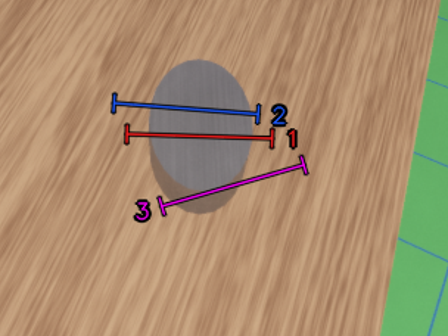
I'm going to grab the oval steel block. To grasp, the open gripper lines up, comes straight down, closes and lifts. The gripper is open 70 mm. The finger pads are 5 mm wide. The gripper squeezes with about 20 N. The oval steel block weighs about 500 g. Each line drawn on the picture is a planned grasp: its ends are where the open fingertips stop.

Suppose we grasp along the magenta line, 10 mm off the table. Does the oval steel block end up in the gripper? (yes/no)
no
